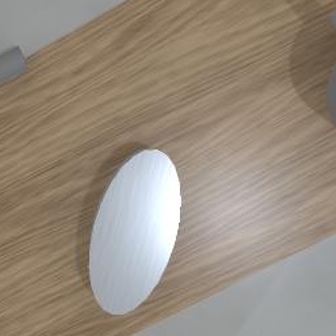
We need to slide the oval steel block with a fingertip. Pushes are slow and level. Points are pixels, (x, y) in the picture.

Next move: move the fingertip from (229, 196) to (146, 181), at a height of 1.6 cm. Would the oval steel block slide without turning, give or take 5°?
No.
